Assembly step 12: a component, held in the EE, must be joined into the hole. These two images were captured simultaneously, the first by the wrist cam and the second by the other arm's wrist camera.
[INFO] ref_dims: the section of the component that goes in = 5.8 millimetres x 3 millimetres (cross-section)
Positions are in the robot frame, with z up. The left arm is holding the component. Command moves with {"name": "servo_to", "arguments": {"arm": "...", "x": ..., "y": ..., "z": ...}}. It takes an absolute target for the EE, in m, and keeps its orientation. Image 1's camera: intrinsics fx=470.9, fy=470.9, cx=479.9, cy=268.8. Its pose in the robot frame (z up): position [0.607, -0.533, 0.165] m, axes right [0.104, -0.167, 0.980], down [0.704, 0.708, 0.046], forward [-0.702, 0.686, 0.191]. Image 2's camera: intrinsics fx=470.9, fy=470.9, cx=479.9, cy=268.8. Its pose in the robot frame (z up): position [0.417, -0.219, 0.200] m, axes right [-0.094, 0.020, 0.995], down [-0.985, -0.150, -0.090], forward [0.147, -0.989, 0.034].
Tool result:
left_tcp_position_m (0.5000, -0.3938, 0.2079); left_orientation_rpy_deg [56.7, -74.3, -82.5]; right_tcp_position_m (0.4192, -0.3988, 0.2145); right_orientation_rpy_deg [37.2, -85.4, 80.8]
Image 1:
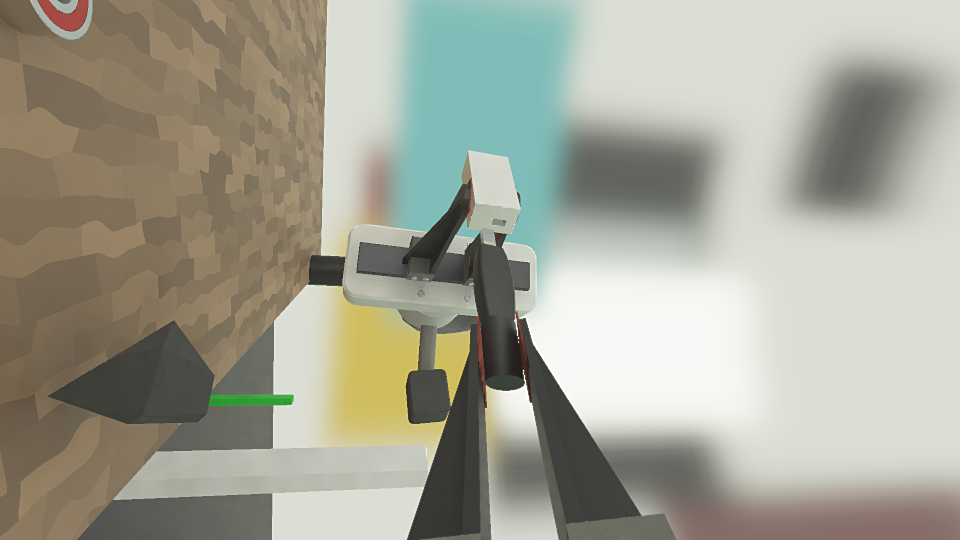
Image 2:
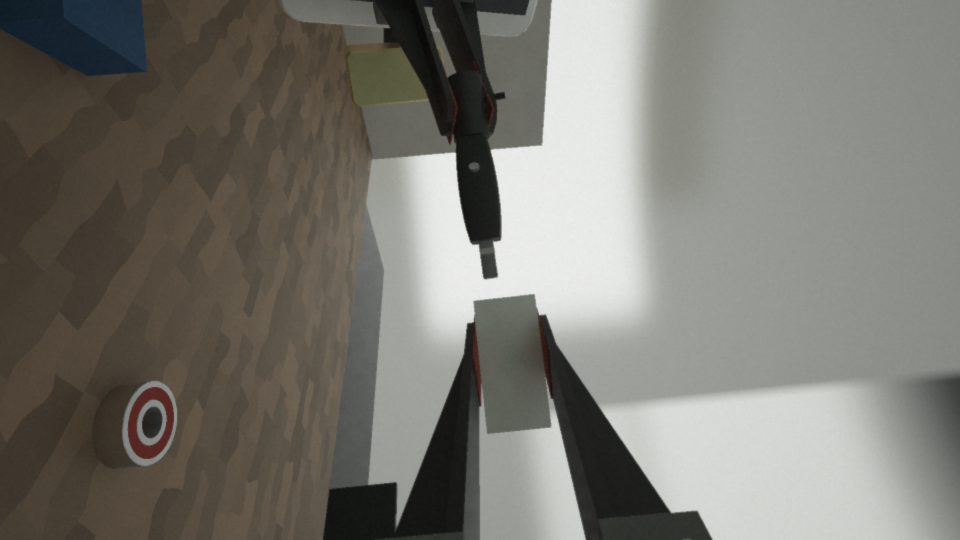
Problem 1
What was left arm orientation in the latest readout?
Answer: [56.7, -74.3, -82.5]
